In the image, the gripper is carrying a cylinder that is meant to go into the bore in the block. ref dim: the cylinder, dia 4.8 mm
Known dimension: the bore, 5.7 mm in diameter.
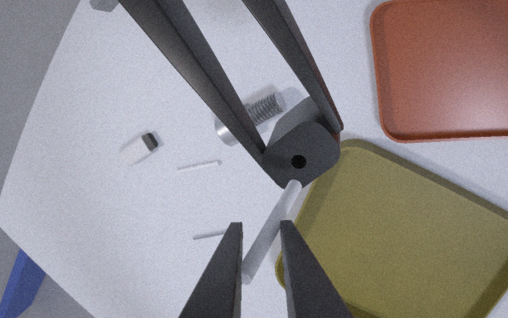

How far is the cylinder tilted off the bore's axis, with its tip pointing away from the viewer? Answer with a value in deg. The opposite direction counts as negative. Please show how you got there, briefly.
Tip at [295, 185]
30 mm back along its center line: [265, 238]
If it were straight, that would be at [285, 232]
The difference has a component of 12.0 px away from the viewer
At about 2.86 px/mm, that's 12.0 / 2.86 = 4.2 mm
Its back end leans asin(4.2 / 30) = 8° that way, so its tip points toward the viewer
So: -8

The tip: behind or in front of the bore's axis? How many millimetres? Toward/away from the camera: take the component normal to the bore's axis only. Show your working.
Tip at [295, 185], bore at [298, 161]
Gap along the axis ≈ 11.9 mm
Pushed straight in, it lands at [298, 170]
Its miss has a component of 8.9 px away from the viewer
Scale that way ≈ 2.47 px/mm
Offset = 8.9 / 2.47 = 3.6 mm
So: Behind, 3.6 mm

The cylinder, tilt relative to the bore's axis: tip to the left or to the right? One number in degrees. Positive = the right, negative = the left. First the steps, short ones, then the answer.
Tip at [295, 185]
30 mm back along its center line: [265, 238]
If it were straight, that would be at [285, 232]
The difference has a component of 18.2 px to the left
At about 3.46 px/mm, that's 18.2 / 3.46 = 5.3 mm
Its back end leans asin(5.3 / 30) = 10° that way, so its tip points to the right
So: 10

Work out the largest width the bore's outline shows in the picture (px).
16 px

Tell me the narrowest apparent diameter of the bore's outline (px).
14 px

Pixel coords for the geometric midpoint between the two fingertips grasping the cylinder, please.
[261, 227]

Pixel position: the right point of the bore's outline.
[306, 163]

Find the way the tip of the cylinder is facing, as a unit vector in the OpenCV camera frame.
[0.39, -0.54, 0.75]

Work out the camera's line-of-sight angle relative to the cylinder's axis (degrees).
37°
